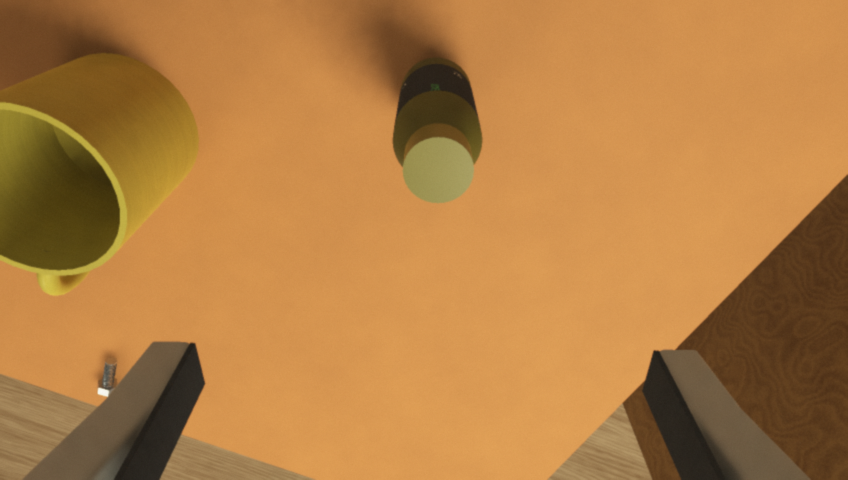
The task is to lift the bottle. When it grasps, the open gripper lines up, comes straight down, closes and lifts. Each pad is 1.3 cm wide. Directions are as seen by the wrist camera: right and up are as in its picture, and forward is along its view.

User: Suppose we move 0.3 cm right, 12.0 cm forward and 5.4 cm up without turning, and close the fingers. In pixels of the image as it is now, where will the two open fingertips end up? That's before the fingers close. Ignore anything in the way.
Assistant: (315, 180) and (546, 184)

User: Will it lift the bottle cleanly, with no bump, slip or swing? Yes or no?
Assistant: No
